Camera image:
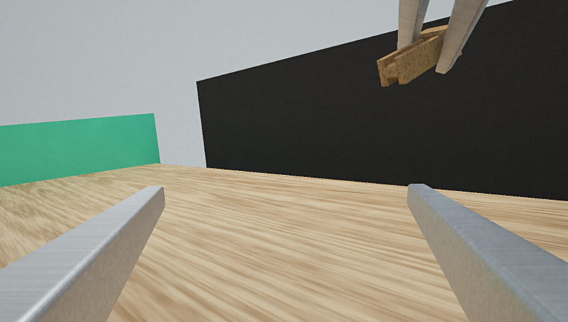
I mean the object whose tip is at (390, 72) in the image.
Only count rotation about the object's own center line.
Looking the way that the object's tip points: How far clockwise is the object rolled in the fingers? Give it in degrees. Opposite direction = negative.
24.8

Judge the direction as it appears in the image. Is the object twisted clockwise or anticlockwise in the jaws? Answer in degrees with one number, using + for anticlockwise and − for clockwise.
24.8

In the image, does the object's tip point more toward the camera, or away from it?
toward
